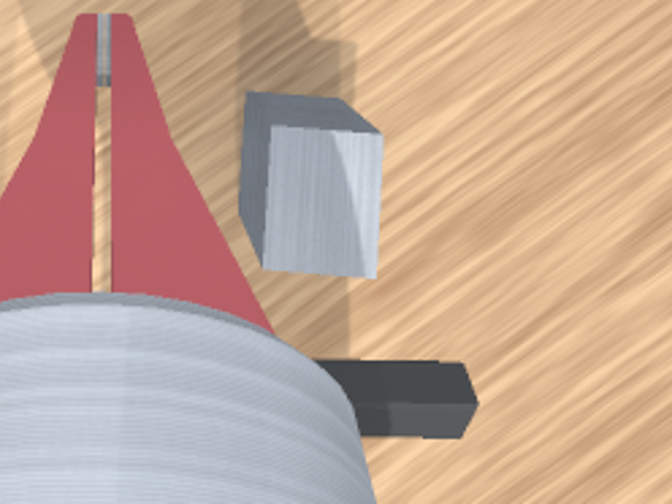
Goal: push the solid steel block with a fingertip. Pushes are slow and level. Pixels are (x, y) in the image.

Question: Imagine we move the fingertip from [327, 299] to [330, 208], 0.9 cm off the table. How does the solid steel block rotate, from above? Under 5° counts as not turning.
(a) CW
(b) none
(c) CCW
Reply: c
